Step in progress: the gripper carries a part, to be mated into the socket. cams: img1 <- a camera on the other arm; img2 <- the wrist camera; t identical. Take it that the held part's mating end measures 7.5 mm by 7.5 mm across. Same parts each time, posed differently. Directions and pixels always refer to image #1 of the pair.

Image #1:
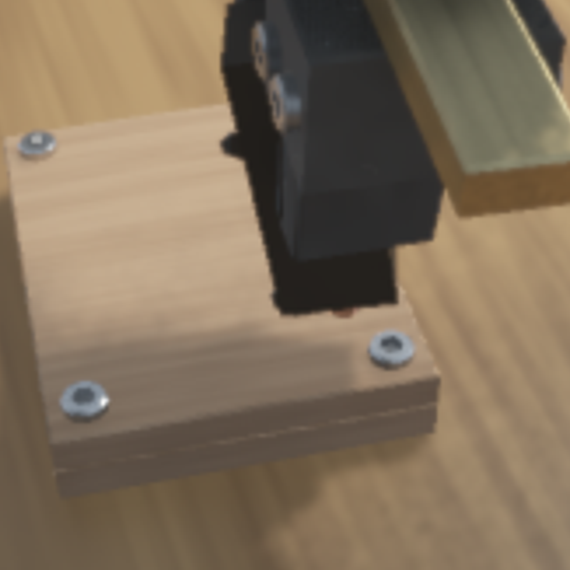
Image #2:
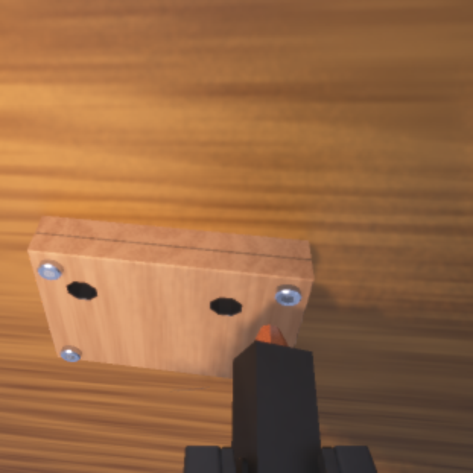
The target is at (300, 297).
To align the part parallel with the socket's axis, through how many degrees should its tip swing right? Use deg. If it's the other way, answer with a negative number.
-9.2

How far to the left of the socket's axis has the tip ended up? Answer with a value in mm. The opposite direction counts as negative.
-6.3

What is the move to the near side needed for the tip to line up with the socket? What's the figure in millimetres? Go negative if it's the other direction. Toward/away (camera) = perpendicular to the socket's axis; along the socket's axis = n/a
-9.1

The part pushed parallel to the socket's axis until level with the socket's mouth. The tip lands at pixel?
(344, 342)

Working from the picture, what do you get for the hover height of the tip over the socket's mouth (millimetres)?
6.4 mm

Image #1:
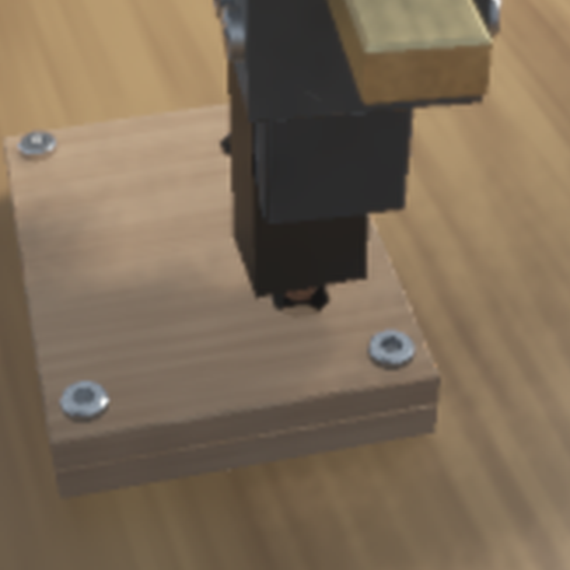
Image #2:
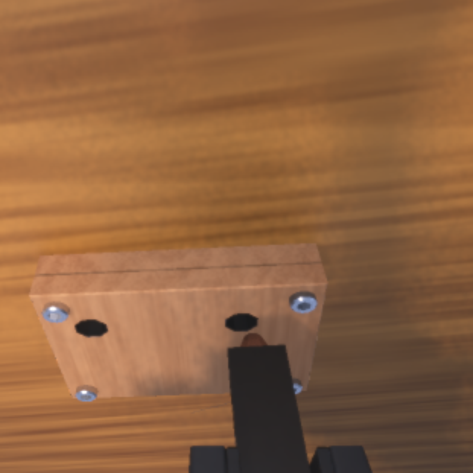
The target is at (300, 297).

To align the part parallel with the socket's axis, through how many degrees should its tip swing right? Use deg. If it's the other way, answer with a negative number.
0.0

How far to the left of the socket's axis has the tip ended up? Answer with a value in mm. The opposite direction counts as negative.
+0.2

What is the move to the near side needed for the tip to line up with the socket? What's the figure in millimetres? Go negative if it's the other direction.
-2.4

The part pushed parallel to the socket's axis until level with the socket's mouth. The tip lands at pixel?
(298, 308)

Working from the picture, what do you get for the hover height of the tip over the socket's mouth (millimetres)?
3.4 mm

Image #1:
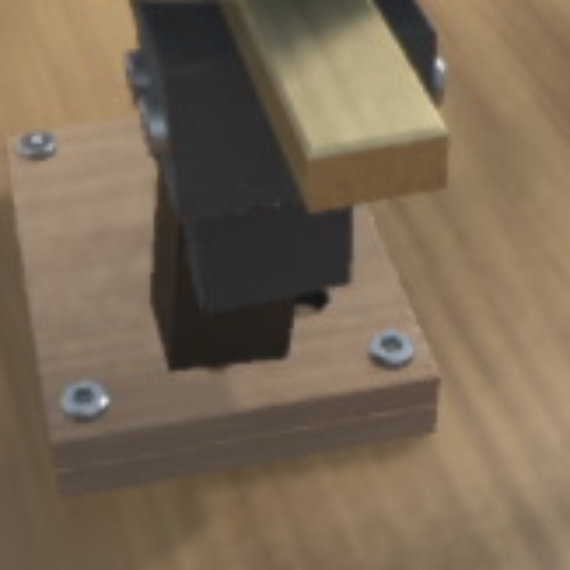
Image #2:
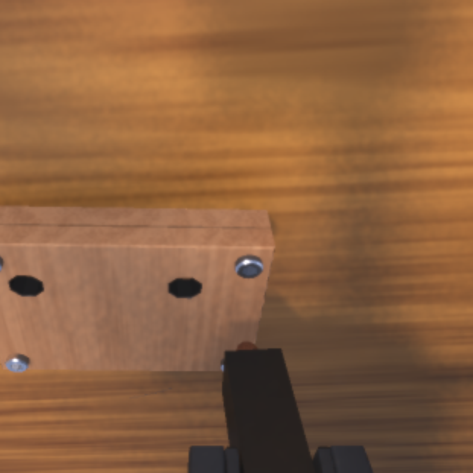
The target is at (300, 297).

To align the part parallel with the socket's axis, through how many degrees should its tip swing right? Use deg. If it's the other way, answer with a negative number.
+6.1

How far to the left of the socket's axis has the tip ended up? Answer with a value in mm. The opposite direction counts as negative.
+11.9

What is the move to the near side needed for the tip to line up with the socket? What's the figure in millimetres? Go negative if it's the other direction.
-18.2

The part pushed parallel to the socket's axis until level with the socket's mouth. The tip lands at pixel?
(216, 390)

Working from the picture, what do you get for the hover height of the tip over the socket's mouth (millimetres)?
5.5 mm

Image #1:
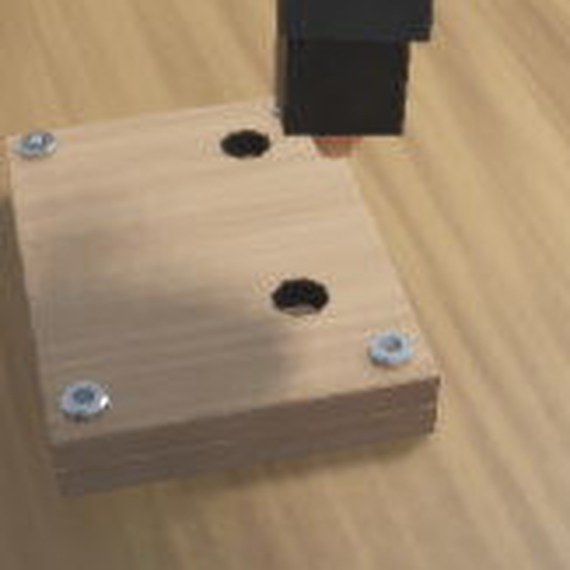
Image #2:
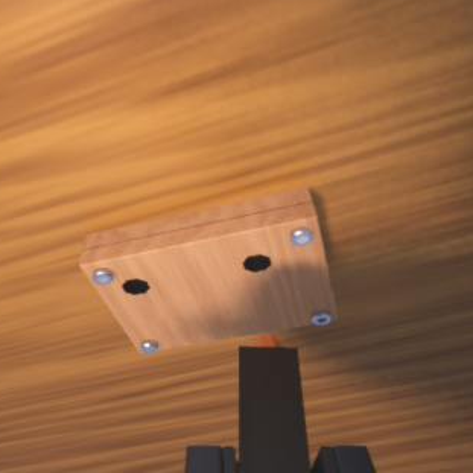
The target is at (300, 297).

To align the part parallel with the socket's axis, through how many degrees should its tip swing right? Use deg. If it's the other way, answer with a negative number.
+2.1

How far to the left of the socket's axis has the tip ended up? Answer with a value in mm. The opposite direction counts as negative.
-4.5

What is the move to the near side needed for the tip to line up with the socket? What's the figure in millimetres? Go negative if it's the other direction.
+1.3

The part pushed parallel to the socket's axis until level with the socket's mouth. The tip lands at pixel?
(331, 291)

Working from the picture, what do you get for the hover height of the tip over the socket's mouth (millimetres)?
24.9 mm

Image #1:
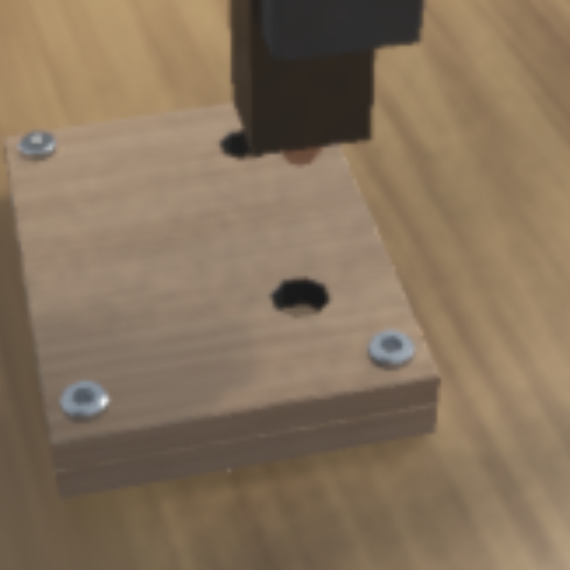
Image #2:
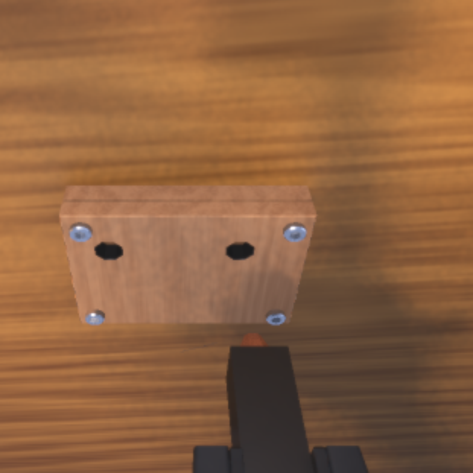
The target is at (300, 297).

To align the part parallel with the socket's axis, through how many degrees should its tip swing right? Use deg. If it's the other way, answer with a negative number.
0.0

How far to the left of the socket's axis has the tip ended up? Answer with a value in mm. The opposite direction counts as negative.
0.0

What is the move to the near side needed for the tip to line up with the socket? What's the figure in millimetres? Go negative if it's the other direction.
0.0

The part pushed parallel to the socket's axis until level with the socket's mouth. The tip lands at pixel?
(300, 297)

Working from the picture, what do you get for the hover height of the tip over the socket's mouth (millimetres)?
25.0 mm

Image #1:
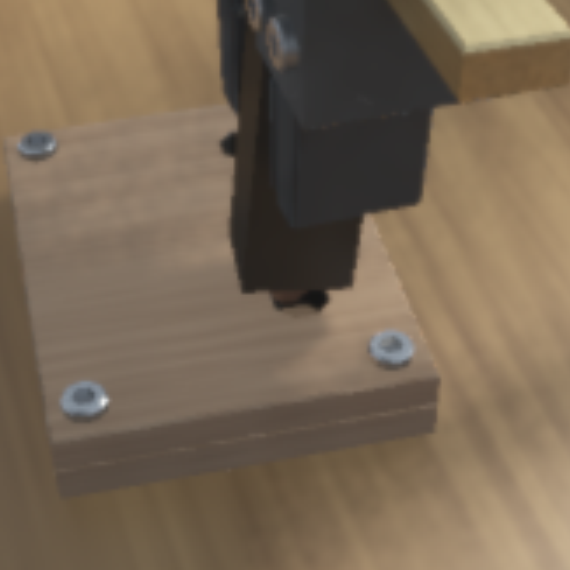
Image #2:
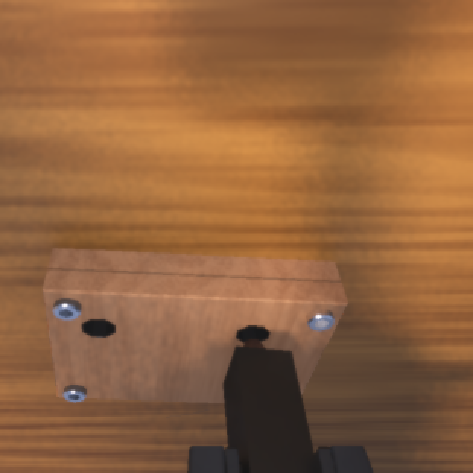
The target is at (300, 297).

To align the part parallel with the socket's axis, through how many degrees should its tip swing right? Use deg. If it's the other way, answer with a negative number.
+5.3

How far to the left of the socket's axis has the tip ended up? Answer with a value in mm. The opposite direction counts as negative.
+2.1

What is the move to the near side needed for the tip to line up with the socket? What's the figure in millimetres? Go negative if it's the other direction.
-0.6

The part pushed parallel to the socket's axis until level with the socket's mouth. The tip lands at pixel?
(285, 299)

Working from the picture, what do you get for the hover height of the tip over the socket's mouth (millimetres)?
1.1 mm
